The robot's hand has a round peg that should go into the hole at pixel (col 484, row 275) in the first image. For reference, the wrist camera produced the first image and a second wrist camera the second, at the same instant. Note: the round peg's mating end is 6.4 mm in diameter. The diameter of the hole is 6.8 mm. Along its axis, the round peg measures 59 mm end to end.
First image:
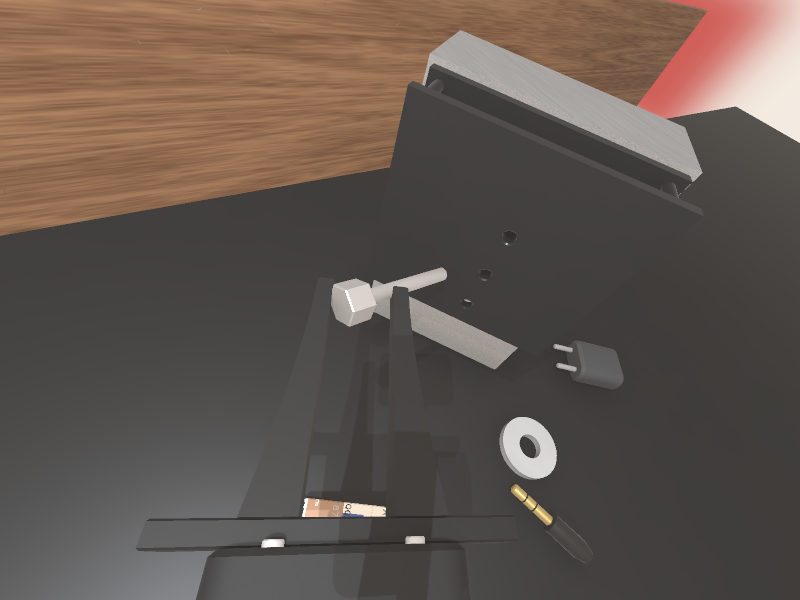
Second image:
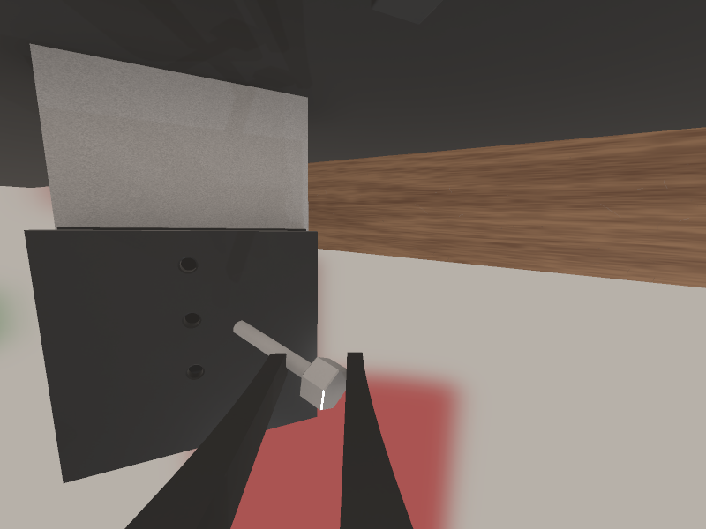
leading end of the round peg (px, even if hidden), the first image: (443, 273)
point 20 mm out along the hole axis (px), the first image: (475, 302)
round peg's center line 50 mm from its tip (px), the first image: (360, 299)
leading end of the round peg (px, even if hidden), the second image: (238, 326)
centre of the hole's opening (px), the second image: (191, 320)
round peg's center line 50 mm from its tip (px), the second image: (317, 377)
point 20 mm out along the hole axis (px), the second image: (187, 335)
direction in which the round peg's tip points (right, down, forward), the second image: [-0.81, -0.29, 0.51]
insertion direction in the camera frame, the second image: [-0.42, -0.16, 0.90]
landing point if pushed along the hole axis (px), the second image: (237, 317)
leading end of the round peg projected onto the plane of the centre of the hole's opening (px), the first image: (450, 257)

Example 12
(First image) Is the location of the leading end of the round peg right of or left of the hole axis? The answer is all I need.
left

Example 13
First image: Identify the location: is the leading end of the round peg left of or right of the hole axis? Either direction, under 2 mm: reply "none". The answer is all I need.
left

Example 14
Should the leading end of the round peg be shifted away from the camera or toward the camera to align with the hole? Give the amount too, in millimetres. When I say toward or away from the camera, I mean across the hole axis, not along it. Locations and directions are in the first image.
away, 3 mm

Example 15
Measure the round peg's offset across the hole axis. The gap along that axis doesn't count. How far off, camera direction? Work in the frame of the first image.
3 mm too close to the camera.

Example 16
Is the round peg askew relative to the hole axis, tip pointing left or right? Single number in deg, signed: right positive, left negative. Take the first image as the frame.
29.7

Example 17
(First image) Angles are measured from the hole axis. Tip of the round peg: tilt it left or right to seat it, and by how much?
Left by 29.7°

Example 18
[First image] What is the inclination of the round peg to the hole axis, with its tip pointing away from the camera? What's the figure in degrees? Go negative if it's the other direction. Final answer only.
15.7

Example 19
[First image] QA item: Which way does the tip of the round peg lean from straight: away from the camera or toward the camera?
The tip leans 15.7° away from the camera.

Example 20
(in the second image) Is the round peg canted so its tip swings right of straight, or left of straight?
Left

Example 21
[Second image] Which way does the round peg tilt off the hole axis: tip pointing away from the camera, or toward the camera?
toward
